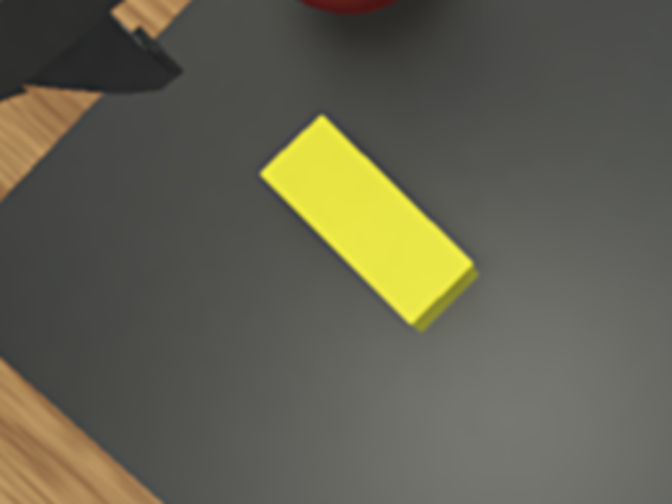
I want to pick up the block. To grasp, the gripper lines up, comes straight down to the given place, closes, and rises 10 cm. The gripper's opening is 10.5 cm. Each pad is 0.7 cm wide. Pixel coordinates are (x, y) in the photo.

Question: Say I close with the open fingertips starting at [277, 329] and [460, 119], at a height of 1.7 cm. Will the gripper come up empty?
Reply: No.
